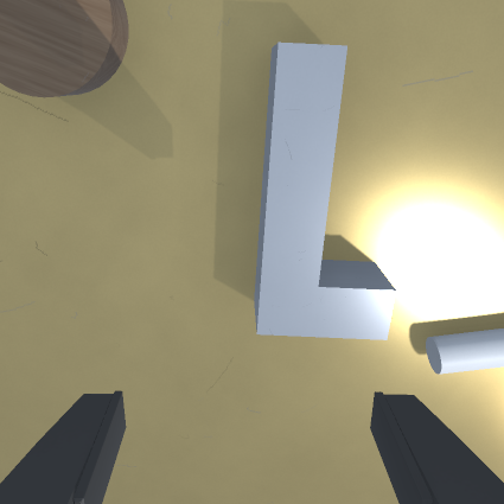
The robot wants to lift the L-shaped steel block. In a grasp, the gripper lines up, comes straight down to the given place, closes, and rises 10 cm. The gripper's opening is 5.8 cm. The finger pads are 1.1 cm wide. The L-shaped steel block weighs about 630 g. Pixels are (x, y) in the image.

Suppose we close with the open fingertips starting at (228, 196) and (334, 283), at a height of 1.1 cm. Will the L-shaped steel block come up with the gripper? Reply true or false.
false
